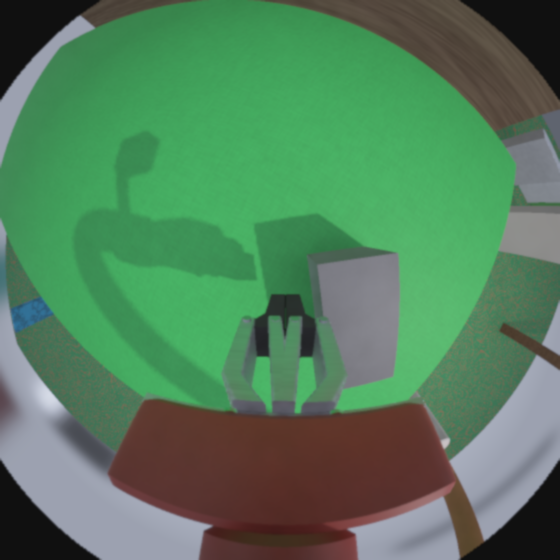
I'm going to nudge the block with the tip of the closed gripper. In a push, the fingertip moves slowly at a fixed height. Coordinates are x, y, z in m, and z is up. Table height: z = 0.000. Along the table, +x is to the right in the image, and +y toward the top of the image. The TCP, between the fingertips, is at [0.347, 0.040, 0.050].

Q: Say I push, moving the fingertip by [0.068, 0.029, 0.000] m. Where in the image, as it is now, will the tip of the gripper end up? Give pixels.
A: [380, 268]

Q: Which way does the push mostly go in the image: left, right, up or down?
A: right

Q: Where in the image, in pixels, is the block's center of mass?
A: [351, 314]

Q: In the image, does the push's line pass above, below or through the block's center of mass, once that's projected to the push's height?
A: Above it

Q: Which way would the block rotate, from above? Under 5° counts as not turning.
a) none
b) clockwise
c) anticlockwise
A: b

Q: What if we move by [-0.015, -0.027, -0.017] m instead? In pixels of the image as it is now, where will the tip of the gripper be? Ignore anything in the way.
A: [267, 331]

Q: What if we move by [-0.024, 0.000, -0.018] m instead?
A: [254, 299]

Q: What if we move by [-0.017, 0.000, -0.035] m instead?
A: [266, 294]
